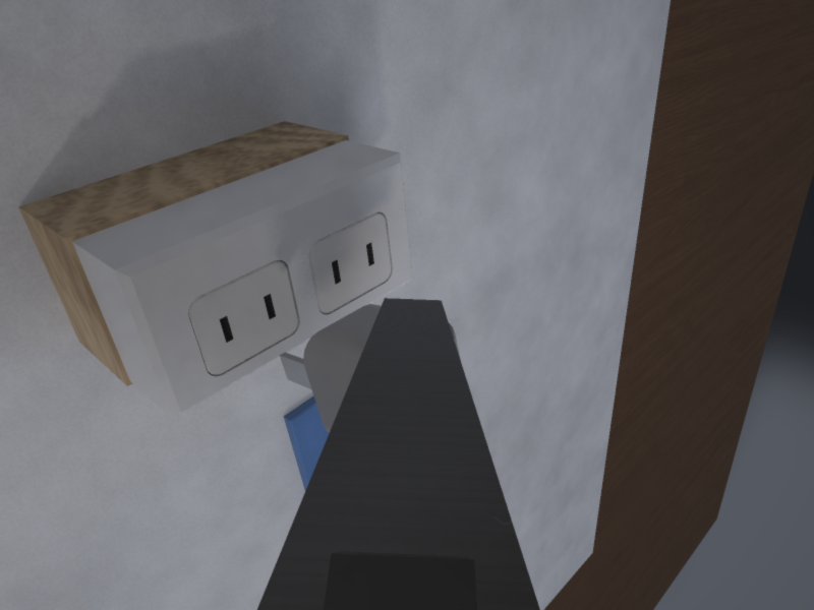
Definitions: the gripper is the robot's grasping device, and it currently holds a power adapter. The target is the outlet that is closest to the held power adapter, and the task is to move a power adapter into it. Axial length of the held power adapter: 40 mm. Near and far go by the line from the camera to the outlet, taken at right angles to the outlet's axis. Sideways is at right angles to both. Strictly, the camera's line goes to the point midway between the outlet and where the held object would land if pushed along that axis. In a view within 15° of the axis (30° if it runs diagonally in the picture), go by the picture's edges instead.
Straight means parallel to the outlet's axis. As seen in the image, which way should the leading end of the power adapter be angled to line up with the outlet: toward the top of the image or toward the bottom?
top

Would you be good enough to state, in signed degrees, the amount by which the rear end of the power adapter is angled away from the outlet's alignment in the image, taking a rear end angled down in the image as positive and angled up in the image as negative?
-7°

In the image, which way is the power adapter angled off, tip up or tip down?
Tip down

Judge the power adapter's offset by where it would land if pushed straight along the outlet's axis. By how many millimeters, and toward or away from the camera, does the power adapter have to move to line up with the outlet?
1.8 mm toward the camera.

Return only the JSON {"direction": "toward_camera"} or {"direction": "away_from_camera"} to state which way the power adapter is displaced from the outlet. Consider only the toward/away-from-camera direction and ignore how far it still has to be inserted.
{"direction": "away_from_camera"}

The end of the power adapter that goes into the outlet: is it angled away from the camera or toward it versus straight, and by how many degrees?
Away from the camera, 9°
